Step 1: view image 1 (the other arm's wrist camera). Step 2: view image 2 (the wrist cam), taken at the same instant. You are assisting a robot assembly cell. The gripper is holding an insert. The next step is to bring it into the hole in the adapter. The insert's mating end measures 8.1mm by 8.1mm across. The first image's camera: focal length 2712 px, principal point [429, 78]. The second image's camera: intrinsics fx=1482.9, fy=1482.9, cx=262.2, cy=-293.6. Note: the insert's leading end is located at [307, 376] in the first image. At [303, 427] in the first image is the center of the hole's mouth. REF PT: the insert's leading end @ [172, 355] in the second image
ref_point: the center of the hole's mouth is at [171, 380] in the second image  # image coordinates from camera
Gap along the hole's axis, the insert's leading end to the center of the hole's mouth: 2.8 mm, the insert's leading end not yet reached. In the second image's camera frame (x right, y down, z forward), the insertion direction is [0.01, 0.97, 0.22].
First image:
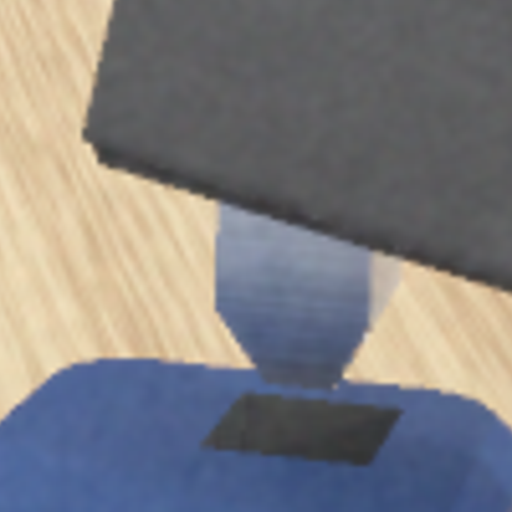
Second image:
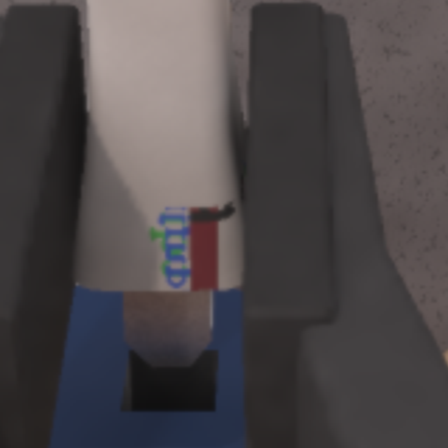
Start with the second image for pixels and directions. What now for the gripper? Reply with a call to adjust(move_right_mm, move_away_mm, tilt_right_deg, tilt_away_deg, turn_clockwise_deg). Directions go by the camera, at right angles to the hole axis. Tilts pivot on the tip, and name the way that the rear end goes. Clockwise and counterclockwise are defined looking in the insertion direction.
adjust(-0.2, 0.1, 0, 0, 0)
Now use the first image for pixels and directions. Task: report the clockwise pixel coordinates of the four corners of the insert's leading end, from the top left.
[282, 362], [348, 369], [332, 391], [265, 383]
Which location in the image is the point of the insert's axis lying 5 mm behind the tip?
[310, 285]
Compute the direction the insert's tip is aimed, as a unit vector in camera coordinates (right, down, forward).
[-0.04, 0.97, 0.22]
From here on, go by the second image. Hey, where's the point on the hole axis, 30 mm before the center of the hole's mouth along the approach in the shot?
[162, 97]
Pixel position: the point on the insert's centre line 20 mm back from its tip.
[166, 168]
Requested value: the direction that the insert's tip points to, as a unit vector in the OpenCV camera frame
[0.01, 0.97, 0.22]
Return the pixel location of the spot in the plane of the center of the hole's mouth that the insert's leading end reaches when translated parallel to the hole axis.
[172, 380]
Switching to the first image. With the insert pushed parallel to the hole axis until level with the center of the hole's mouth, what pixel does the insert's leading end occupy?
[305, 426]
